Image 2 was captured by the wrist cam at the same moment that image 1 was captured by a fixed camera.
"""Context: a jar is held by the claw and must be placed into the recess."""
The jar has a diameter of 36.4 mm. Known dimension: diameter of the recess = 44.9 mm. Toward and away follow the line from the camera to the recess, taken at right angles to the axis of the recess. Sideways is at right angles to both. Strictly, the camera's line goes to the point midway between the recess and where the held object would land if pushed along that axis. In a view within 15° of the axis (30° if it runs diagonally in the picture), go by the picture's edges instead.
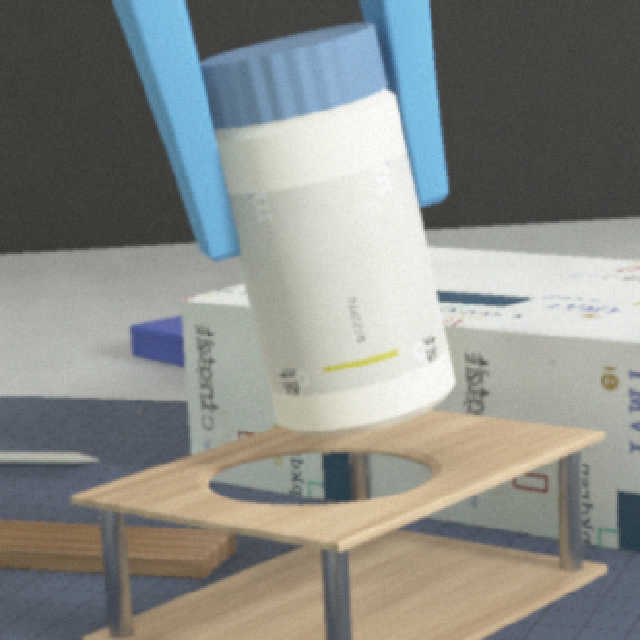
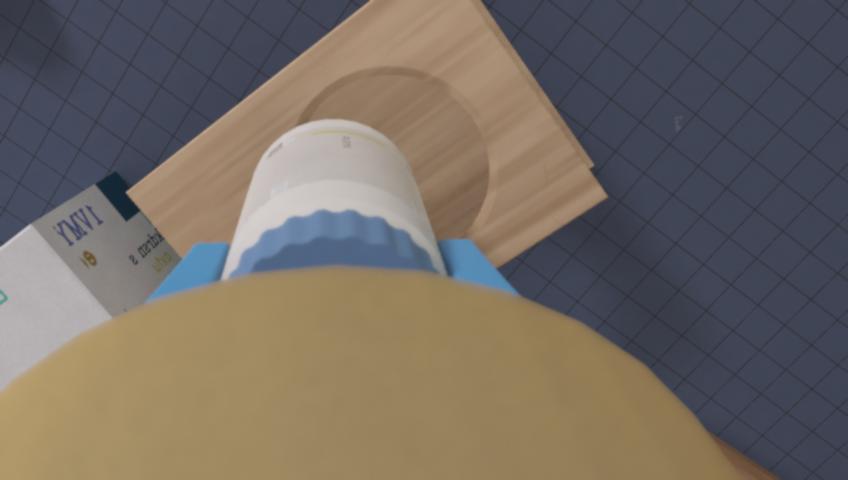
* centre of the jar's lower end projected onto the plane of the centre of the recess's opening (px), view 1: (369, 462)

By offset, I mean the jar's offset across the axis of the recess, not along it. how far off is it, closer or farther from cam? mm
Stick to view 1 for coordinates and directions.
farther, 6.0 mm
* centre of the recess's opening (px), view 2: (391, 173)

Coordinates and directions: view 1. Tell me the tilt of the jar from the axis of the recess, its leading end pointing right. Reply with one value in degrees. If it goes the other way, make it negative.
9.9

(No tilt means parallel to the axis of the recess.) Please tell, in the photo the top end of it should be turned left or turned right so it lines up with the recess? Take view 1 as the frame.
right
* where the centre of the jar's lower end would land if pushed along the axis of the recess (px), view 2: (342, 185)
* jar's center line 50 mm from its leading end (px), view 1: (312, 165)
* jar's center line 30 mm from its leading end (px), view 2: (334, 245)

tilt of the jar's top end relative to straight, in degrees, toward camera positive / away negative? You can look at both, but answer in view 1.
+2.3°
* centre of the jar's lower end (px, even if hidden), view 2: (334, 199)
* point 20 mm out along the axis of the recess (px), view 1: (314, 373)
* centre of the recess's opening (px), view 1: (319, 472)
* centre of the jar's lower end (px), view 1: (367, 408)
